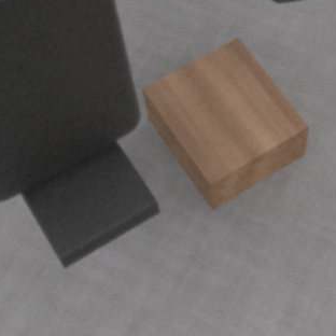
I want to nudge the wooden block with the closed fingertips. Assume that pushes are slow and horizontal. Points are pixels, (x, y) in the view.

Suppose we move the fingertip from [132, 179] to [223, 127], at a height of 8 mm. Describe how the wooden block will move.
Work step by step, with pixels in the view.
In the view, it goes mostly right.
The center of mass is at [225, 122].
The push's line passes through the center of mass.
Pushing right, through the center of mass, slides it with almost no turn.
Answer: It slides along with almost no turn.
